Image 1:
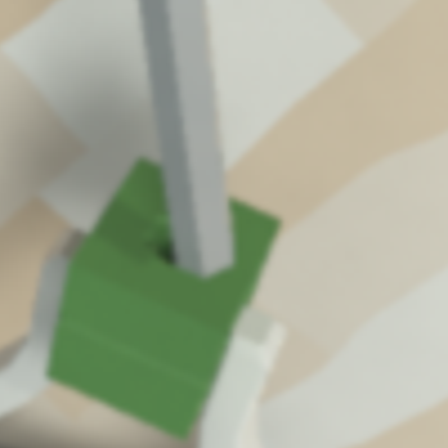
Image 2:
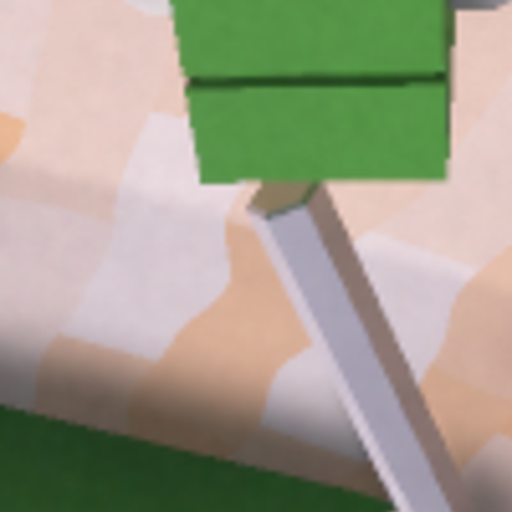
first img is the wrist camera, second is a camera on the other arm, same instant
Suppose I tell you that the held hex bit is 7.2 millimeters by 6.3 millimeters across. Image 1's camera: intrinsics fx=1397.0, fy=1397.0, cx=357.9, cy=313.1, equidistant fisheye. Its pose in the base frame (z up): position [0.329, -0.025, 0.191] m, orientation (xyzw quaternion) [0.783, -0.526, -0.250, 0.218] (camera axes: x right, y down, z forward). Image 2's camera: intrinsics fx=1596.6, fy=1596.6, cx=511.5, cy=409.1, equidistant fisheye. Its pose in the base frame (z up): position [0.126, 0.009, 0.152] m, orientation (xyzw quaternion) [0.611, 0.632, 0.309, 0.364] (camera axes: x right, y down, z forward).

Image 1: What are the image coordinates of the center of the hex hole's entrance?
(180, 240)
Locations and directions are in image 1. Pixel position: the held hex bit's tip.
(205, 256)
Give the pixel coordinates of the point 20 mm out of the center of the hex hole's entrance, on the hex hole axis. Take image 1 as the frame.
(217, 121)
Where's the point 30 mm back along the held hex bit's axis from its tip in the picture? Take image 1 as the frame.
(179, 54)
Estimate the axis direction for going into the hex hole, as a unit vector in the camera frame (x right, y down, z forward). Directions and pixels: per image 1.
[-0.30, 0.63, 0.72]
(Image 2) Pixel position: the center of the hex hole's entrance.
(334, 100)
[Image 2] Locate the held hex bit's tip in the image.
(282, 190)
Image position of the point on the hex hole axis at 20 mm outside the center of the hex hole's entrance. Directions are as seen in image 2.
(350, 267)
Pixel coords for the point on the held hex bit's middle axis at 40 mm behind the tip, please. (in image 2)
(432, 500)
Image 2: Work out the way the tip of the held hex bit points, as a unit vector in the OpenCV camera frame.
[-0.29, -0.70, -0.65]
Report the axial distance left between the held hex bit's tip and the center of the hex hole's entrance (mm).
5.3 mm
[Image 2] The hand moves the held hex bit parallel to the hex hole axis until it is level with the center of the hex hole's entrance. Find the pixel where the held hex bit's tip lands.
(275, 142)
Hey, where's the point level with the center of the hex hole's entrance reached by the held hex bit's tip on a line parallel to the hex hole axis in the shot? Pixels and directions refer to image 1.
(196, 285)
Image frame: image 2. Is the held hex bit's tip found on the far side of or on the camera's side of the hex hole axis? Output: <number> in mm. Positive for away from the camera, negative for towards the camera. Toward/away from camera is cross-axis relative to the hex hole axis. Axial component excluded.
-4.9
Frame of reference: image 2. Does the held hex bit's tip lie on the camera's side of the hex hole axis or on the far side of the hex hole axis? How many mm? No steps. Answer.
Camera's side, 4.9 mm
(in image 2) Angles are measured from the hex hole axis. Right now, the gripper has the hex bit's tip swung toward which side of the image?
Left
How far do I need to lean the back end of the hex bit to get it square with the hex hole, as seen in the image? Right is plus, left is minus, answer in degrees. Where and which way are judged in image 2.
-16°
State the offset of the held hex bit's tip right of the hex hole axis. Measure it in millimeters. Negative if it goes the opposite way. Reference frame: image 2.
-5.3
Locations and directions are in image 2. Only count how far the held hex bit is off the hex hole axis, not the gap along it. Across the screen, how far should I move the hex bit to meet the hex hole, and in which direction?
5.3 mm to the right
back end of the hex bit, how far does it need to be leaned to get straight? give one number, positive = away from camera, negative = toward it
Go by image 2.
+9°
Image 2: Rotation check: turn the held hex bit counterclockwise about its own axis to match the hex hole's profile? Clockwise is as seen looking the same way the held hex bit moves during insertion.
No
